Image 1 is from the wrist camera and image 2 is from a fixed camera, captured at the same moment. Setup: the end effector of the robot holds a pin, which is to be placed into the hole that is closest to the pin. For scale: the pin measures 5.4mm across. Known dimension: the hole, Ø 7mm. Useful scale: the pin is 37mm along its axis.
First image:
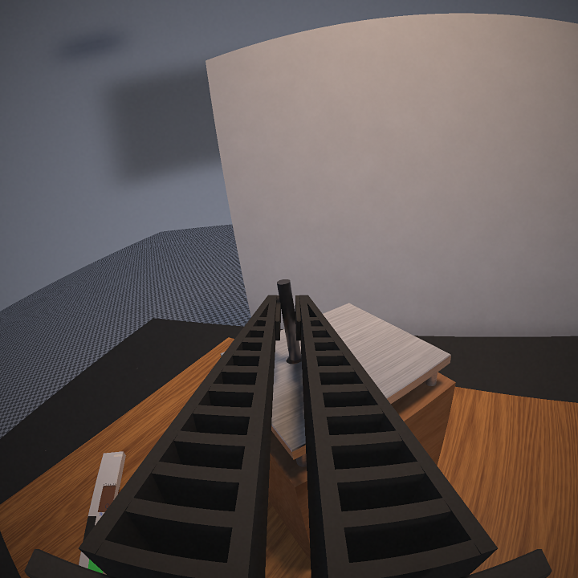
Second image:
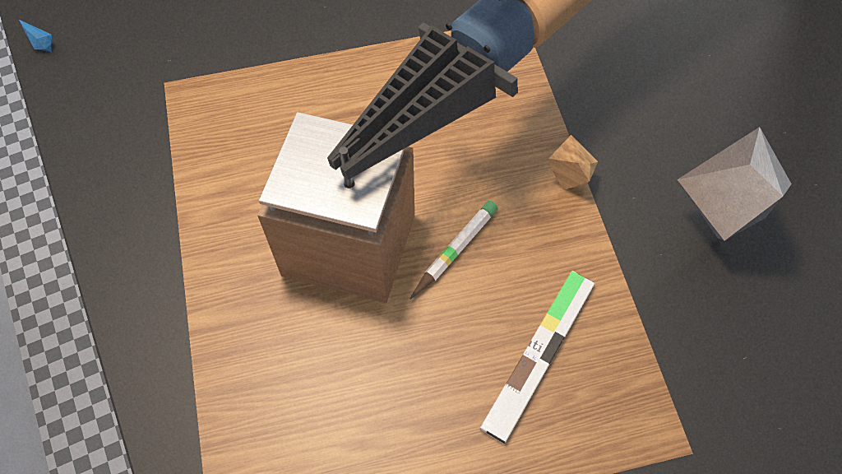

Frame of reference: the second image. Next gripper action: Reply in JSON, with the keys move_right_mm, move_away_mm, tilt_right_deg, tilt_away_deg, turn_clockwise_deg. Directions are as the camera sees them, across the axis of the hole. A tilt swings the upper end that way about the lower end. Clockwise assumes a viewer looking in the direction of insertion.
{"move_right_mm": 0.3, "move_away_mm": -0.7, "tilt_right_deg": 0, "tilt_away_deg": 0, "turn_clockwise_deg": 0}
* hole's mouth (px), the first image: [294, 359]
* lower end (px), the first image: [295, 357]
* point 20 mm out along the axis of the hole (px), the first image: [287, 320]
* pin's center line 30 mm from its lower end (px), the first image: [285, 296]
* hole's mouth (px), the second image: [349, 183]
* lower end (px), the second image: [348, 181]
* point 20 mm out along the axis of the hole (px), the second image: [346, 166]
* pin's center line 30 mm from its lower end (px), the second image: [344, 156]
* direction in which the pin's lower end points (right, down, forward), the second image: [0.00, 0.47, 0.88]
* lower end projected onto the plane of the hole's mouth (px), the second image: [348, 182]
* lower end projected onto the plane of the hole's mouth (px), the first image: [295, 359]
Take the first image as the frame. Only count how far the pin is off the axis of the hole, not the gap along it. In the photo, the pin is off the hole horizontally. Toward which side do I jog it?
The left side
